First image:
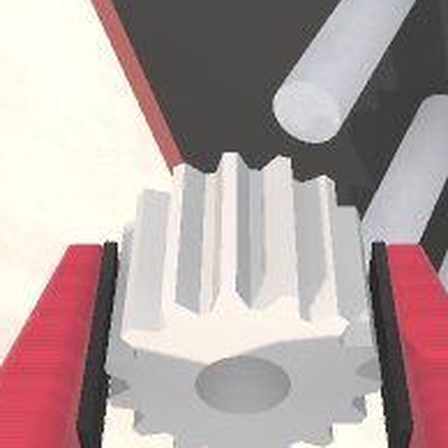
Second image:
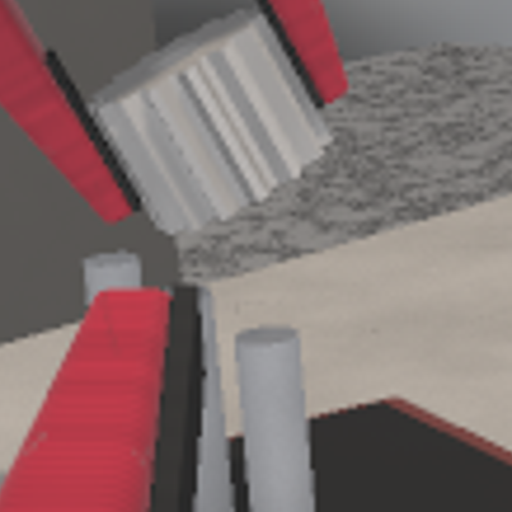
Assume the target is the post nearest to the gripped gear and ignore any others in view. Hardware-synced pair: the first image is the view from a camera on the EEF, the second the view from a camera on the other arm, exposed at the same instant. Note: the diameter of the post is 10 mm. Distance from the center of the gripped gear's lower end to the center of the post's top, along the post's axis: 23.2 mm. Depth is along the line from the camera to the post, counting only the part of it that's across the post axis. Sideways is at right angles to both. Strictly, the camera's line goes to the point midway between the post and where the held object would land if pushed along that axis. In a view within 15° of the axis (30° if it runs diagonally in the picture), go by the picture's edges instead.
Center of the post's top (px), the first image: (306, 113)
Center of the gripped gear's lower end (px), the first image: (243, 246)
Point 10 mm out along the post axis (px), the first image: (279, 155)
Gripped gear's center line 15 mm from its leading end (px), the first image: (243, 338)
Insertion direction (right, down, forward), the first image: [0.40, -0.65, 0.64]
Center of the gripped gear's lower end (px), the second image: (245, 182)
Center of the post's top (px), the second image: (266, 335)
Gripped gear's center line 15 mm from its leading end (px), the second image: (197, 96)
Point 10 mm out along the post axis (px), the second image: (260, 272)
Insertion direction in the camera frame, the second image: [0.08, 0.96, 0.26]
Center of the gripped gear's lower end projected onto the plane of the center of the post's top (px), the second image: (259, 328)
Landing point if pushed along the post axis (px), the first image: (309, 139)
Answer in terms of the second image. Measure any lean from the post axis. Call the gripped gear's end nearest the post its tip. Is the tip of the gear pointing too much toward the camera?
No
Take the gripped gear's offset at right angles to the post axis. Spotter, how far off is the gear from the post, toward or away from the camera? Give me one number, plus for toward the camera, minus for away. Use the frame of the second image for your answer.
-4.3 mm
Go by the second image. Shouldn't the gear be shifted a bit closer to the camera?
Yes
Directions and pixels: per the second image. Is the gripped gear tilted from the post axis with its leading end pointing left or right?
Right
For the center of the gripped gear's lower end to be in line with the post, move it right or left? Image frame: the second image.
Right
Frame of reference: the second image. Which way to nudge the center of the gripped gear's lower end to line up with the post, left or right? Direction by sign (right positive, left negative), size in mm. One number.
1.0
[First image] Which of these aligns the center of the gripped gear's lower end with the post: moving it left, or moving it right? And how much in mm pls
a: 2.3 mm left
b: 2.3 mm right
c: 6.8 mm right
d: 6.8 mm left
a
